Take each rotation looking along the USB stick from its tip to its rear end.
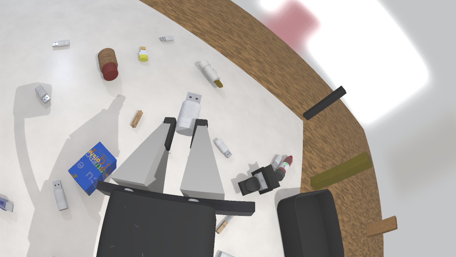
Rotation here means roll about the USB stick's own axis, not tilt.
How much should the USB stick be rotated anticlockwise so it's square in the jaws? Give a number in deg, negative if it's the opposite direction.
-16
